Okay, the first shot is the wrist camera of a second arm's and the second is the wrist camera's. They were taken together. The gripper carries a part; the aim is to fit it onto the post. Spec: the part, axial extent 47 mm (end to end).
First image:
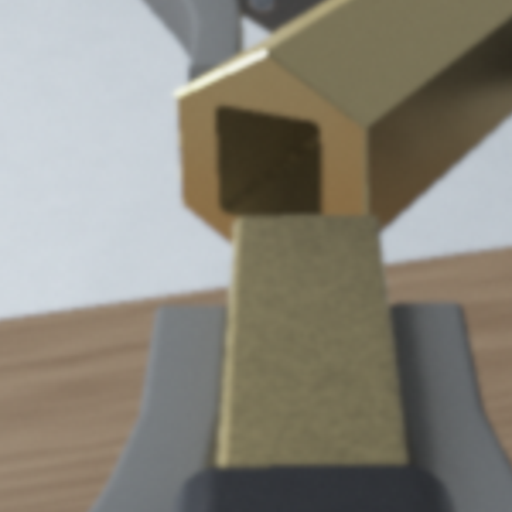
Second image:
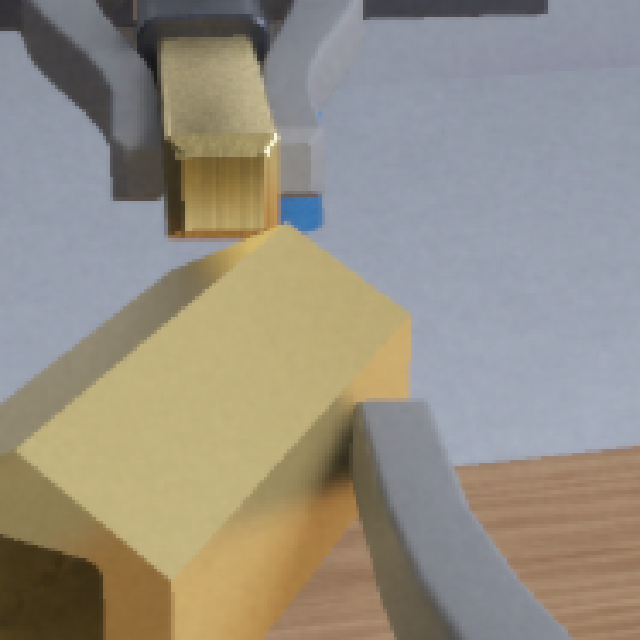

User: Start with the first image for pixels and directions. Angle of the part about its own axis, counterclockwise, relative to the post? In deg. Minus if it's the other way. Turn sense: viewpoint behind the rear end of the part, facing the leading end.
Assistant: 0
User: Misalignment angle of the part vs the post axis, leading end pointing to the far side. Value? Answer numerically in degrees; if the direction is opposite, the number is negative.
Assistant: +1
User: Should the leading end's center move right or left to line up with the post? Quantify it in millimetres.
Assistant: right, 4 mm
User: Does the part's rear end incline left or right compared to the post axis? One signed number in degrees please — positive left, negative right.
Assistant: -28
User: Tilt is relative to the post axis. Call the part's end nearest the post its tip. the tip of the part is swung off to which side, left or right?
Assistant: left
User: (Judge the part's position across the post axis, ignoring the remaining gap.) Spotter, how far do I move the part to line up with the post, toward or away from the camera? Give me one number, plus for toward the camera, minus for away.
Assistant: +4 mm
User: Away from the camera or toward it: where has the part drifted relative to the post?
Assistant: Away from it
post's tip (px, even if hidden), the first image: x=307, y=271
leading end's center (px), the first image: x=268, y=168
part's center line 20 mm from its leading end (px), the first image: x=351, y=108
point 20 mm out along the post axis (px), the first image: x=305, y=181
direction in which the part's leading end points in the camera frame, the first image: [-0.53, 0.30, -0.80]
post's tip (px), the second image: x=223, y=193
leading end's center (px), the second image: x=287, y=357
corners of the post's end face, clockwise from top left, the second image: x=174, y=150, x=271, y=147, x=271, y=236, x=176, y=238
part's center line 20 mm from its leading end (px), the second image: x=192, y=451
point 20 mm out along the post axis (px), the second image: x=235, y=264
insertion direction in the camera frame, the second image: [0.04, -0.32, 0.95]
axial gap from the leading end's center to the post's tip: 33 mm
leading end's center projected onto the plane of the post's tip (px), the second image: x=259, y=226
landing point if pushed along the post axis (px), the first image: x=264, y=311
